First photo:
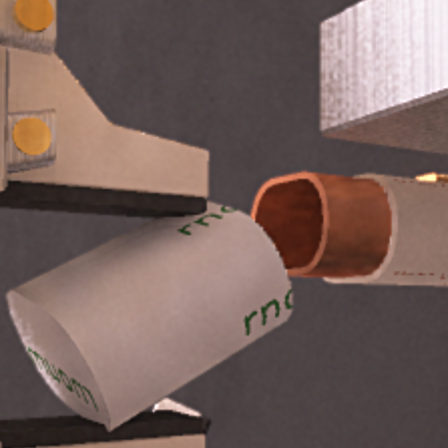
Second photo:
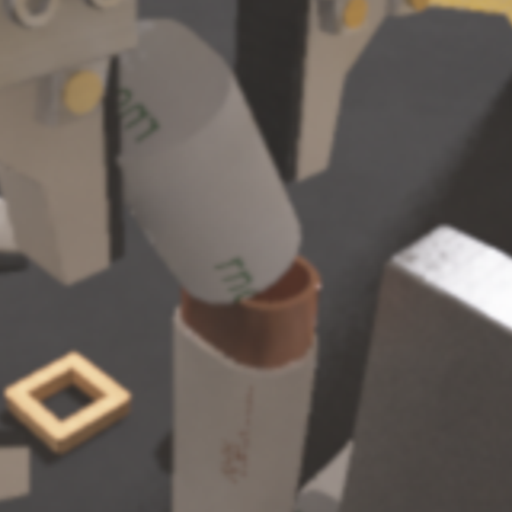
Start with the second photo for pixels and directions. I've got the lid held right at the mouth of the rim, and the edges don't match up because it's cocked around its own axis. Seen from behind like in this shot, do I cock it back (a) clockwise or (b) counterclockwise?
b

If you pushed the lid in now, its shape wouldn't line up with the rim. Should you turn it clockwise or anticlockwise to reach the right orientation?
Turn it anticlockwise.

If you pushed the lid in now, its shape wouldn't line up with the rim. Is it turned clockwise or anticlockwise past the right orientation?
It's turned clockwise past it.

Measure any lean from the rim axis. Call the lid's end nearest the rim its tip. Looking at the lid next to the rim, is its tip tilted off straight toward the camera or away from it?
Its tip is tilted off away from the camera.

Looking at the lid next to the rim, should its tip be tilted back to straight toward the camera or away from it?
Its tip should be tilted back toward the camera.

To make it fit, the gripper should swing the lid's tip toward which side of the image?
Left

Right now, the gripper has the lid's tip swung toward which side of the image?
Right

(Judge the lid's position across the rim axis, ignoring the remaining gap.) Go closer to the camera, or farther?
Farther.

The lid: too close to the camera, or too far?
Too close

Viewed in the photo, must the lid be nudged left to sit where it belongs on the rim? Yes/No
No

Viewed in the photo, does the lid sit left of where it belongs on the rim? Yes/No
Yes

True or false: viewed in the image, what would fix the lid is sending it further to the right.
True

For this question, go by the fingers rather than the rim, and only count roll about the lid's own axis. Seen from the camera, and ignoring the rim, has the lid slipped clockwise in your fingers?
Yes

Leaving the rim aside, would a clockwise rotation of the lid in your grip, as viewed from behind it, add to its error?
Yes

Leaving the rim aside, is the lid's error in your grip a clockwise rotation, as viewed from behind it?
Yes
